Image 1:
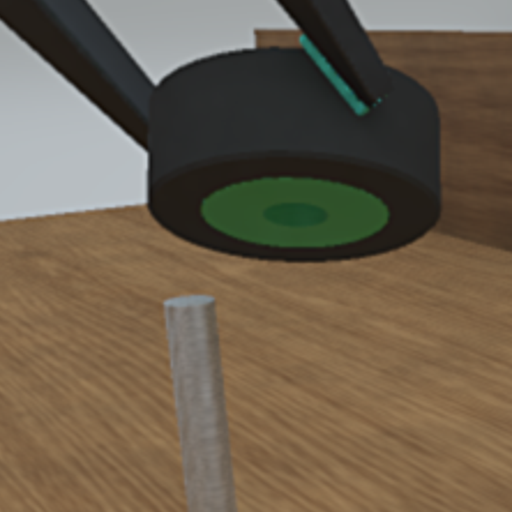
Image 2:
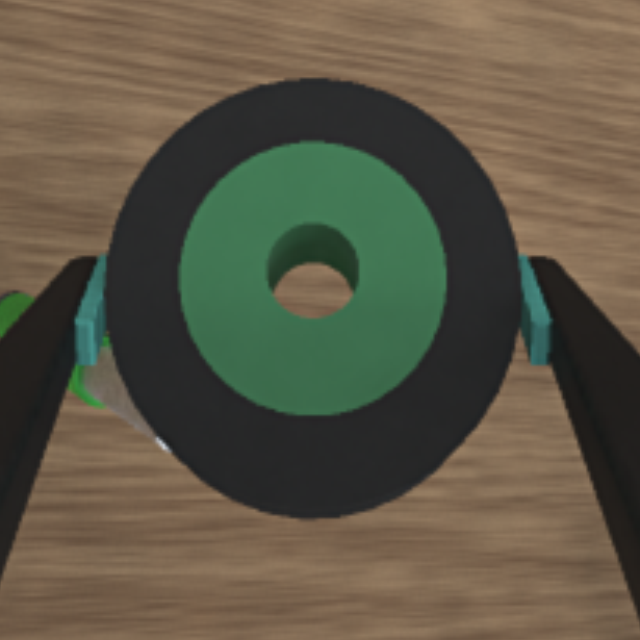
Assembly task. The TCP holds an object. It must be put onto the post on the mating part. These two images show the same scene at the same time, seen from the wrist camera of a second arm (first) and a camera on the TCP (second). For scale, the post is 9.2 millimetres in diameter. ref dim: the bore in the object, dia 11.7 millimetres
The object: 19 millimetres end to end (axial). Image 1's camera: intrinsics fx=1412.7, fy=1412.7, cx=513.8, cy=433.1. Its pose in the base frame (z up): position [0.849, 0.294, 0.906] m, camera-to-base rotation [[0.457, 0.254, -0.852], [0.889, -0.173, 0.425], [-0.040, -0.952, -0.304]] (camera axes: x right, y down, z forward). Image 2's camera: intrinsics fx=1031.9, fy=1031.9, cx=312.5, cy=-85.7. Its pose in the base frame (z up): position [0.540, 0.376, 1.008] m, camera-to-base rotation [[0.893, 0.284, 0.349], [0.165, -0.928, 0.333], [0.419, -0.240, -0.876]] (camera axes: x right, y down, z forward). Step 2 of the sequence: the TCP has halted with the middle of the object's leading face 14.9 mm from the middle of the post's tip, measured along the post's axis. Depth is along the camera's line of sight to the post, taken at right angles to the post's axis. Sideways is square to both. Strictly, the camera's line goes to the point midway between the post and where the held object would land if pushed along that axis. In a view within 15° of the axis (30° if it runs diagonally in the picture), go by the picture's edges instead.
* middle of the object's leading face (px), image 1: (295, 215)
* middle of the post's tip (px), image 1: (189, 300)
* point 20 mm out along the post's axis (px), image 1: (176, 190)
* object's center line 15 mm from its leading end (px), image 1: (296, 137)
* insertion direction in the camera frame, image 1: [0.04, 0.95, 0.30]
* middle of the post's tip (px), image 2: (184, 419)
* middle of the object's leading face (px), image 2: (313, 305)
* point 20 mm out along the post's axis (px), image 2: (233, 449)
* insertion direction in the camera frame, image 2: [-0.42, 0.24, 0.88]
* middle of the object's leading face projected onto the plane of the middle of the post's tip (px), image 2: (272, 296)
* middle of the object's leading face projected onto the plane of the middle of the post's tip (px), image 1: (303, 297)
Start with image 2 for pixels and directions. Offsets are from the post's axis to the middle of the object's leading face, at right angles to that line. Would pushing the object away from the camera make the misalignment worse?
Yes
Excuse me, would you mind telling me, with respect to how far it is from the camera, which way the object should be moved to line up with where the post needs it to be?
Nearer the camera
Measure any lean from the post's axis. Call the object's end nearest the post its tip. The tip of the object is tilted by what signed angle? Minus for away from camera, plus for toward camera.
-29.4°
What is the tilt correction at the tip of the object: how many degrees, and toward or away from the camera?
29.4° toward the camera
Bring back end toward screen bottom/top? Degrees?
Toward screen bottom, 8.5°
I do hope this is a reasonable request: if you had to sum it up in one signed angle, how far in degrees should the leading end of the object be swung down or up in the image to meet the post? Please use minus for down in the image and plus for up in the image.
+8.5°
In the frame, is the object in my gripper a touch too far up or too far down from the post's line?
up
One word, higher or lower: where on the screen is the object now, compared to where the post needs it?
higher
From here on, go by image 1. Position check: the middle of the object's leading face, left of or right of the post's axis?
right
